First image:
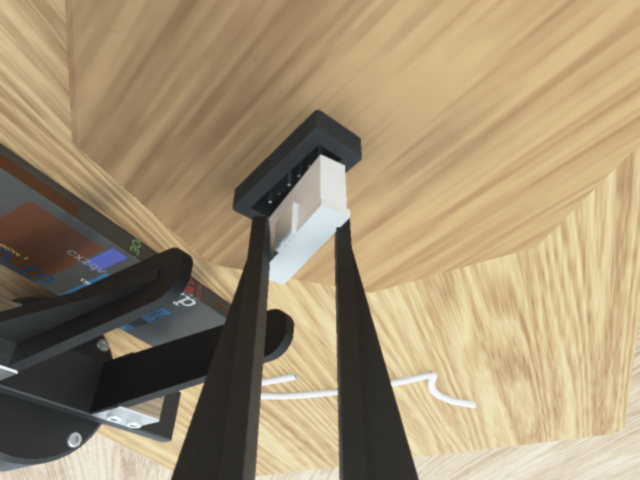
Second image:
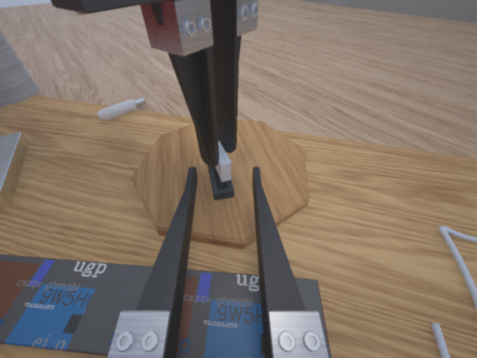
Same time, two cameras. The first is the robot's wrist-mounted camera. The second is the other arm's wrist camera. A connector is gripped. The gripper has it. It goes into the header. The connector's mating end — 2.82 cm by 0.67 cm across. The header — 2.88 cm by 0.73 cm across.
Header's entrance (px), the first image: [293, 184]
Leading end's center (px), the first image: [302, 195]
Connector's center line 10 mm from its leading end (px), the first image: [301, 225]
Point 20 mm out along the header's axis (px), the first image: [291, 245]
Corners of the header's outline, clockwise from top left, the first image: [250, 207], [319, 144], [342, 159], [272, 219]
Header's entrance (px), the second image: [219, 174]
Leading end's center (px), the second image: [220, 168]
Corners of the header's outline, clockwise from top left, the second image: [212, 162], [221, 161], [228, 187], [217, 189]
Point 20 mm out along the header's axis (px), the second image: [217, 154]
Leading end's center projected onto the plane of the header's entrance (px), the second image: [220, 172]
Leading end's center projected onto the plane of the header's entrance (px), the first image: [302, 182]
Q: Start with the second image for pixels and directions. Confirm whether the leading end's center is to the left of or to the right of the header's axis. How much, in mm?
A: 1.1 mm right
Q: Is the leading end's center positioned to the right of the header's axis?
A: Yes
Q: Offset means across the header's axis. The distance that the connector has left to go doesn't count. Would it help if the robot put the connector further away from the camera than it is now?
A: No
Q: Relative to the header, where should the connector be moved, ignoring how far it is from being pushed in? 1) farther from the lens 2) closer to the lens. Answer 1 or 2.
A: 2
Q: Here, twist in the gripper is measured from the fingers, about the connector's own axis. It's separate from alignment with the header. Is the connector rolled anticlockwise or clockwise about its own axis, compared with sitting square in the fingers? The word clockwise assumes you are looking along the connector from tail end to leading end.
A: Clockwise
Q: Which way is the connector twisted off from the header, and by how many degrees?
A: Counterclockwise, 8.6°
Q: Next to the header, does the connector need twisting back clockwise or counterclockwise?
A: clockwise
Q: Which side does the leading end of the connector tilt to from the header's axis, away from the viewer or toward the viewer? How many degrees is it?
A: 0.0 degrees
